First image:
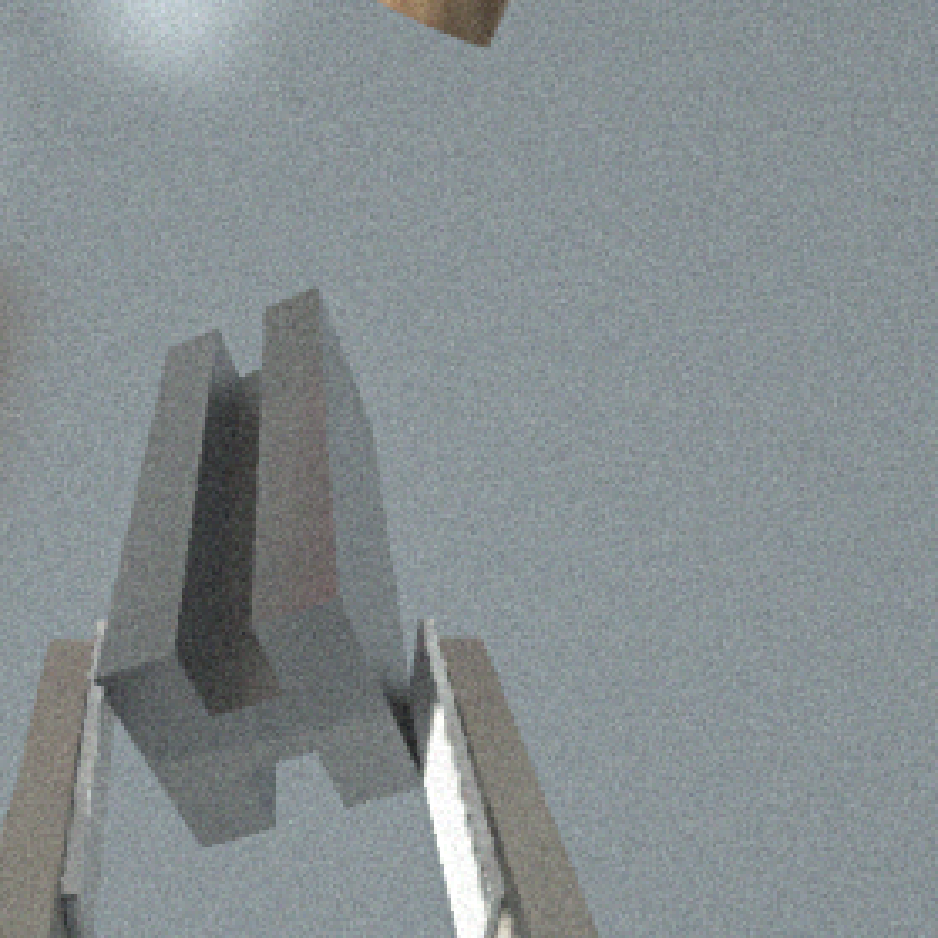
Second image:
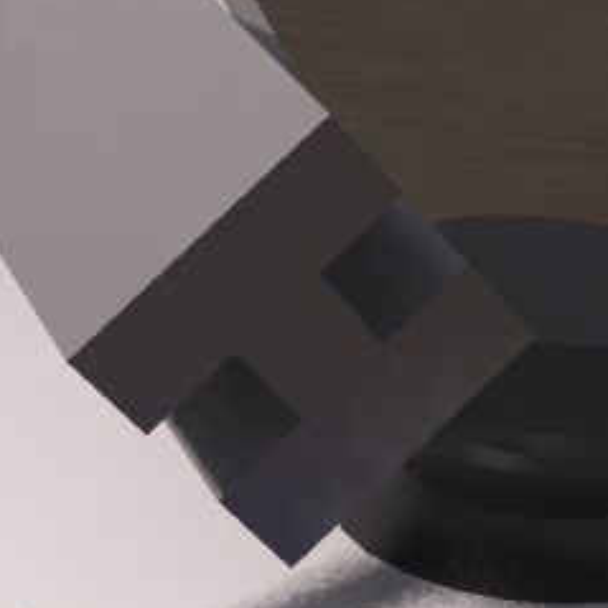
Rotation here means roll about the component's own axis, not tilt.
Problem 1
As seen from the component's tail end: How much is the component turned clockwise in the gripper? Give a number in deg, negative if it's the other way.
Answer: -24

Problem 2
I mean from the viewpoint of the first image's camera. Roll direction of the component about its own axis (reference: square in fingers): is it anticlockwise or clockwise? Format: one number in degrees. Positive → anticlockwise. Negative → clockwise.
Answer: 24
